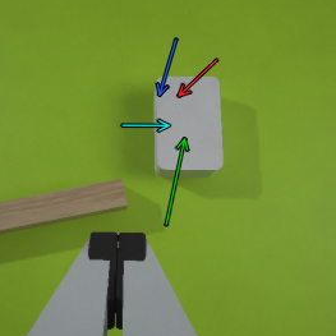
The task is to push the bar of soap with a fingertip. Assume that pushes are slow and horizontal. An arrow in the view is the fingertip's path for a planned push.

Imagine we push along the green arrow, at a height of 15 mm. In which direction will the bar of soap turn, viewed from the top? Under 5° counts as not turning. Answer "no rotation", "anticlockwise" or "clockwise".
no rotation

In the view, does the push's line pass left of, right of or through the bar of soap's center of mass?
Through it

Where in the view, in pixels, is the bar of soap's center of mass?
(186, 127)

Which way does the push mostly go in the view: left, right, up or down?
up

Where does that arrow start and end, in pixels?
From (166, 224) to (184, 139)
